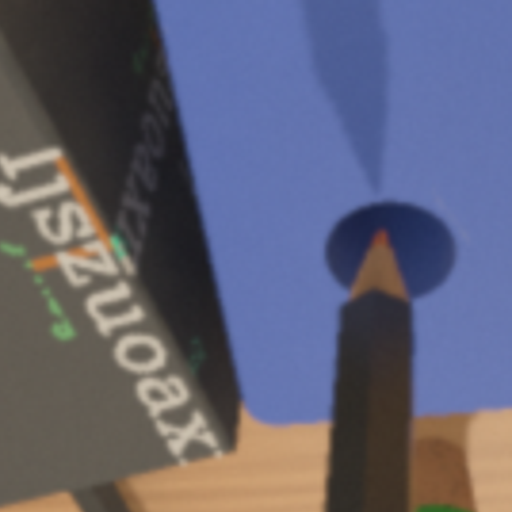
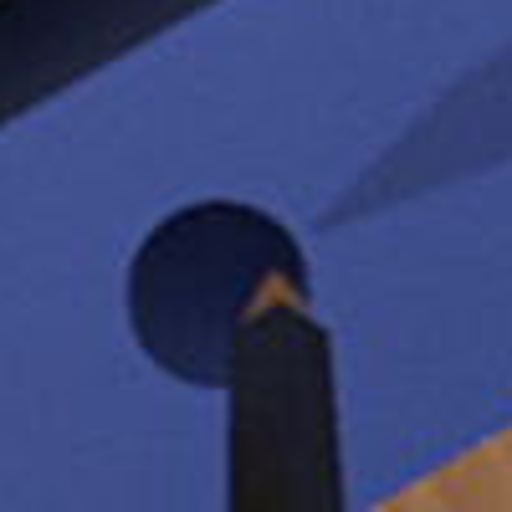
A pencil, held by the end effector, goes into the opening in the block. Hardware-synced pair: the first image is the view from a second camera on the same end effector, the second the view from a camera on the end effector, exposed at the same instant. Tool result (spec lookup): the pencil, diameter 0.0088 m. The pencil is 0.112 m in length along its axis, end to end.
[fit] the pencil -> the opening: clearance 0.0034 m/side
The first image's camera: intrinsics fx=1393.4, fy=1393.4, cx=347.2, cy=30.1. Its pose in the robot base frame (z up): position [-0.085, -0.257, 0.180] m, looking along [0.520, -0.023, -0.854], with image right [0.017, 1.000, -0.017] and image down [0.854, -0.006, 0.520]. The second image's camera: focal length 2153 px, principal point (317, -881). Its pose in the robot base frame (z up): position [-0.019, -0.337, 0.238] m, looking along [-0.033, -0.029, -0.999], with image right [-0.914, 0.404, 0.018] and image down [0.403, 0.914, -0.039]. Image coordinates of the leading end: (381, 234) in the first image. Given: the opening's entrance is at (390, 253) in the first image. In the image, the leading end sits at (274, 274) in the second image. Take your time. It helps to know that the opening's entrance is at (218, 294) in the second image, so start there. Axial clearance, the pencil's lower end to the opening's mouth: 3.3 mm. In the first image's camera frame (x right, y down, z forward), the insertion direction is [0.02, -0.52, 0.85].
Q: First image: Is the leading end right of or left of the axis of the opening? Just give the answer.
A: Left

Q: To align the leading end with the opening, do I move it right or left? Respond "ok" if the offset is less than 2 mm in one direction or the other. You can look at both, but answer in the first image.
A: ok

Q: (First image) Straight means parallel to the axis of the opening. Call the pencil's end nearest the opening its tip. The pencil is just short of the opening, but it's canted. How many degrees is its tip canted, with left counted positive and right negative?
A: -2°

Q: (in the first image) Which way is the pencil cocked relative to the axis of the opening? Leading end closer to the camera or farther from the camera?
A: Farther

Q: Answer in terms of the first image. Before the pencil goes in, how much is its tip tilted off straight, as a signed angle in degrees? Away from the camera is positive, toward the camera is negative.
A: +2°

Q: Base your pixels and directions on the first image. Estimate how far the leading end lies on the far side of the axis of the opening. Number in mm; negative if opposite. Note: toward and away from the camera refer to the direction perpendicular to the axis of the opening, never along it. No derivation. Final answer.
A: -6

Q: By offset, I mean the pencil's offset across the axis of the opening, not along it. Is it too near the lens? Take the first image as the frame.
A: Yes

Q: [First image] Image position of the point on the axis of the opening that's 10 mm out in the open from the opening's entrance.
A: (391, 312)

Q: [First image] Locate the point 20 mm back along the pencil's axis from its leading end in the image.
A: (376, 357)

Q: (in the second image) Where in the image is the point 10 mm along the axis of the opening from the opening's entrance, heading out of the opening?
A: (215, 358)

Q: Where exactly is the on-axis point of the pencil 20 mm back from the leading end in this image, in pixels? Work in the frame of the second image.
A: (279, 398)

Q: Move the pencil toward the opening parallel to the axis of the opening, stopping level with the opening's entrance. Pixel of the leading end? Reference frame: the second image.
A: (275, 254)

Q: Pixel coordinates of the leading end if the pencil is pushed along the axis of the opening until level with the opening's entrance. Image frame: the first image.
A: (381, 215)
